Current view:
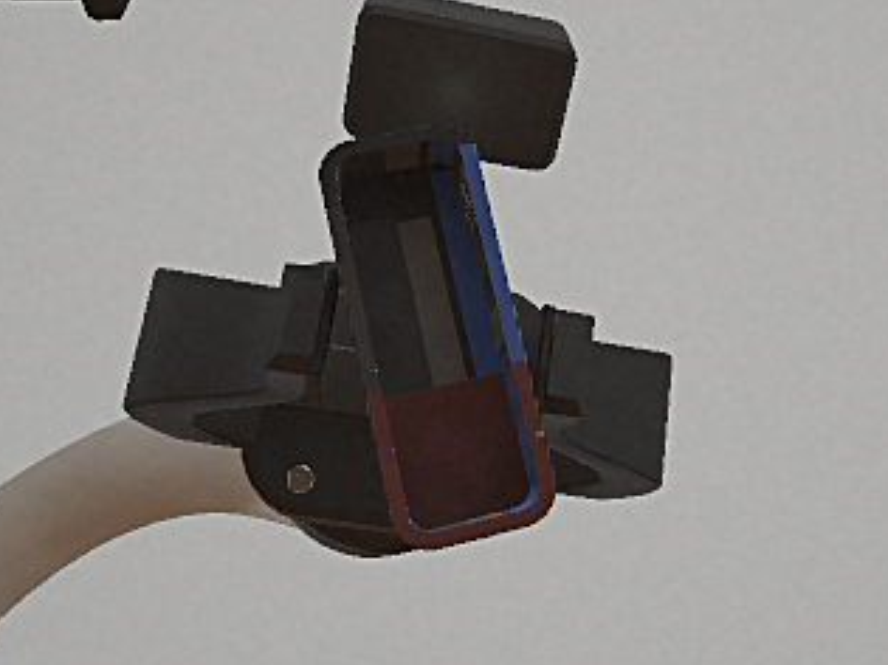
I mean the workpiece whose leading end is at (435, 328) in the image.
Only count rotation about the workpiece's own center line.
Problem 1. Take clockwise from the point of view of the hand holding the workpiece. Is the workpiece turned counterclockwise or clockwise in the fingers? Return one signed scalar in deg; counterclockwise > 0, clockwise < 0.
-21.6
